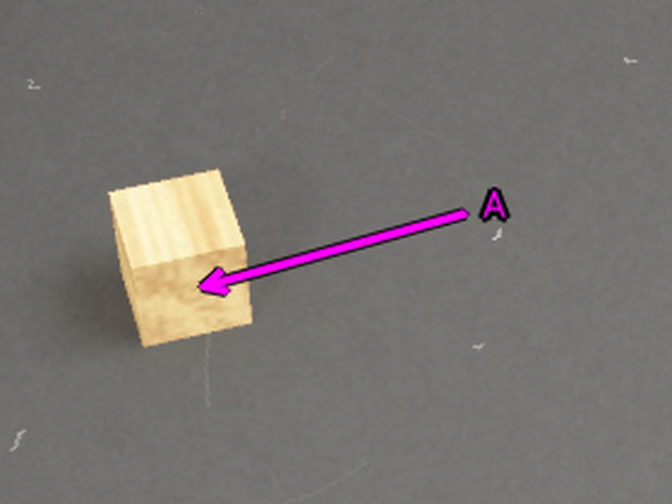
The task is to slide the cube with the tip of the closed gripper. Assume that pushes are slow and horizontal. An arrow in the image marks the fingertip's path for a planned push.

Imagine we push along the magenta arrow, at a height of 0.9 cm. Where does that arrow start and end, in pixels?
From [463, 214] to [204, 286]

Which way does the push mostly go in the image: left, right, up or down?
left

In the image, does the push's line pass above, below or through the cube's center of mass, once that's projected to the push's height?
Below it

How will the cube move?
It slides, and turns clockwise by about 40° (seen from above).
